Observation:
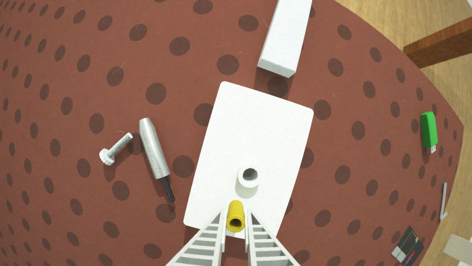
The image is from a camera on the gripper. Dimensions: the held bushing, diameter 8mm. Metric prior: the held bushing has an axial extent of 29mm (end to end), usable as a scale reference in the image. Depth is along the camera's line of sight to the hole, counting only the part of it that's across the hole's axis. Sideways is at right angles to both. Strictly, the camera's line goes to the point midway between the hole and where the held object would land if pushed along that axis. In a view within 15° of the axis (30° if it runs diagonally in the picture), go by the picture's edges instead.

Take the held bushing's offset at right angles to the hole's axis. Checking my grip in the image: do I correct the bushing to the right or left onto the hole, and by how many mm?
Right, 13.5 mm
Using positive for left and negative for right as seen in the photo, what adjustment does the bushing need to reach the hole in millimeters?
-13.5 mm
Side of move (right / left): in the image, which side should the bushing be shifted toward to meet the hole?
Right
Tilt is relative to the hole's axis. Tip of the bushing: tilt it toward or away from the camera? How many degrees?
Toward, 7.3°
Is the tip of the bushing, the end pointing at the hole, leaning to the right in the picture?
Yes
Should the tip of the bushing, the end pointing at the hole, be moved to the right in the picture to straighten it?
No
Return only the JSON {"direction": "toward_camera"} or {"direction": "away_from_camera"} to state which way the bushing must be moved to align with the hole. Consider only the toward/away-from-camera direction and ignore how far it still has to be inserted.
{"direction": "toward_camera"}
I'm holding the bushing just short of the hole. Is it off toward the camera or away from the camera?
It's off away from the camera.
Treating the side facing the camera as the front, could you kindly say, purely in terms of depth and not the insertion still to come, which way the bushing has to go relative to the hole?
Toward the front
